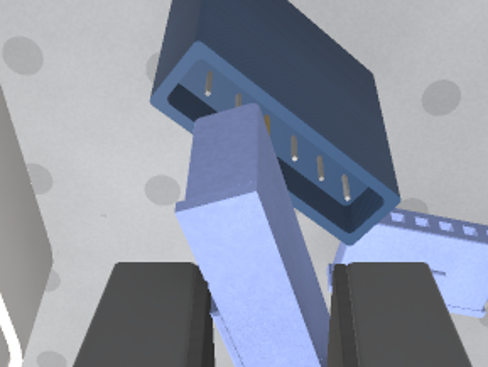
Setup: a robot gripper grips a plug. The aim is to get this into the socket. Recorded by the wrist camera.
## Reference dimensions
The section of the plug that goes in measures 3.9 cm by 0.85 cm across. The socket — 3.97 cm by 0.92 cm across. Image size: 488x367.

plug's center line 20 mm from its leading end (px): [271, 330]
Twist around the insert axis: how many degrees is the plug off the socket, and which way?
33°, clockwise
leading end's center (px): [270, 233]
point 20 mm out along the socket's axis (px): [283, 223]
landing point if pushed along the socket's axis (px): [269, 143]
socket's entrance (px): [281, 153]
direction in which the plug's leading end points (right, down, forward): [0.00, -0.67, 0.74]
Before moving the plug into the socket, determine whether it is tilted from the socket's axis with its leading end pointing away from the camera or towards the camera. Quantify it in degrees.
0 degrees
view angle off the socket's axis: 30 degrees
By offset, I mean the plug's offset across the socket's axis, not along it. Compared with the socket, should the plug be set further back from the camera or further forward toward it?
Further back
